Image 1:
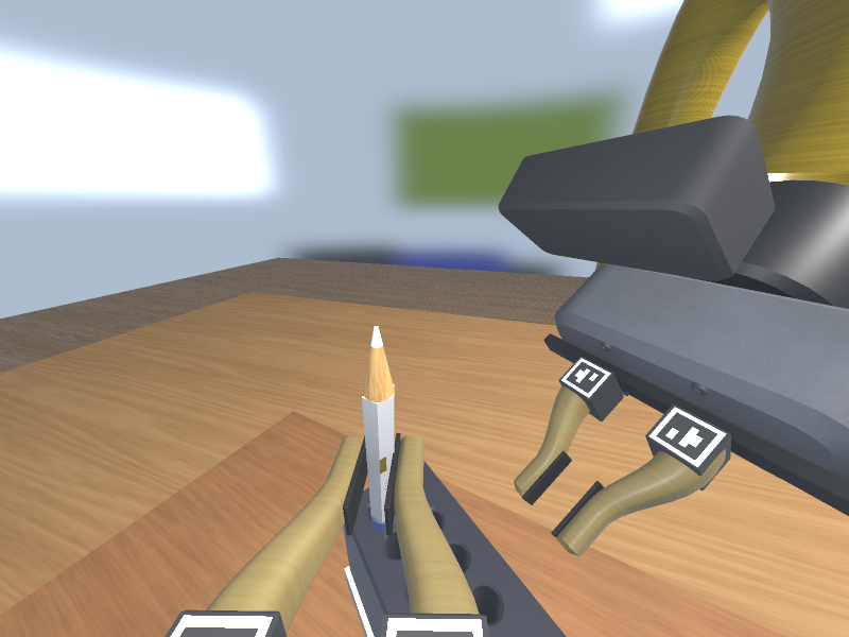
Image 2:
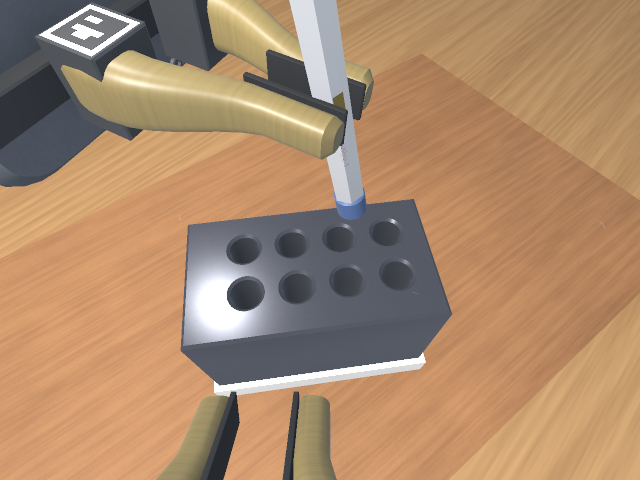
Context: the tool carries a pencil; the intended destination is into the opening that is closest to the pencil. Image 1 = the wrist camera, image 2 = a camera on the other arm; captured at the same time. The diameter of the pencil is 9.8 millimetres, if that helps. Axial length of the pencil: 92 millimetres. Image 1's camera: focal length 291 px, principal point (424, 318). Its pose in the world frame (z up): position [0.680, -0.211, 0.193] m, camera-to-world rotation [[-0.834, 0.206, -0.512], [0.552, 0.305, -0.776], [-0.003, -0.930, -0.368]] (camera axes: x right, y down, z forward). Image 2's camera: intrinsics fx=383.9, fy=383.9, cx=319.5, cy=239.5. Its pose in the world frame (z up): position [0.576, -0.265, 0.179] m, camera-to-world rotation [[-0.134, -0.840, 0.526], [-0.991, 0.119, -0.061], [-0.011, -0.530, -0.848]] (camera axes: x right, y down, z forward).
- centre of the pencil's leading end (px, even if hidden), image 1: (383, 520)
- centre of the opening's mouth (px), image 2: (339, 237)
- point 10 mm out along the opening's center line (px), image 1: (396, 527)
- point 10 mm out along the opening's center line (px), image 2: (340, 221)
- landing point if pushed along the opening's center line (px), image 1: (385, 538)
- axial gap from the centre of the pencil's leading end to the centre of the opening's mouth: 11.5 mm
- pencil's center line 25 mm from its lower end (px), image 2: (342, 155)
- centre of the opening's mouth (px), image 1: (397, 543)

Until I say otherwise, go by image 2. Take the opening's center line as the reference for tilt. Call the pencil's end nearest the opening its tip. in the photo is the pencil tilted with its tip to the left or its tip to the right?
right
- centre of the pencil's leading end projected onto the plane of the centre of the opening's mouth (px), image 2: (350, 228)

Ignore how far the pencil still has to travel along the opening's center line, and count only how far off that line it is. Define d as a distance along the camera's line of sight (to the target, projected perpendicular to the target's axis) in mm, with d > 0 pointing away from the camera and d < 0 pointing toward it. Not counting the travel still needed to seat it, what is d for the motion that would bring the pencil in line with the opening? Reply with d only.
-4.2

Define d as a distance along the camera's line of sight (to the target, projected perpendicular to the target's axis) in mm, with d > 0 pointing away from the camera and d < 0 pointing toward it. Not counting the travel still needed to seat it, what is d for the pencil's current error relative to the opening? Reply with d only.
4.2
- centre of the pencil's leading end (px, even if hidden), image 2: (352, 209)

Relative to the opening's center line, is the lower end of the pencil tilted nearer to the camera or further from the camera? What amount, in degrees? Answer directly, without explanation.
0.2° nearer
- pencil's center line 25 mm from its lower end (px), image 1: (382, 485)

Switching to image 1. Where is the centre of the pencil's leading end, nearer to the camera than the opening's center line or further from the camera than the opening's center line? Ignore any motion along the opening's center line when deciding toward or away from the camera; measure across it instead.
further
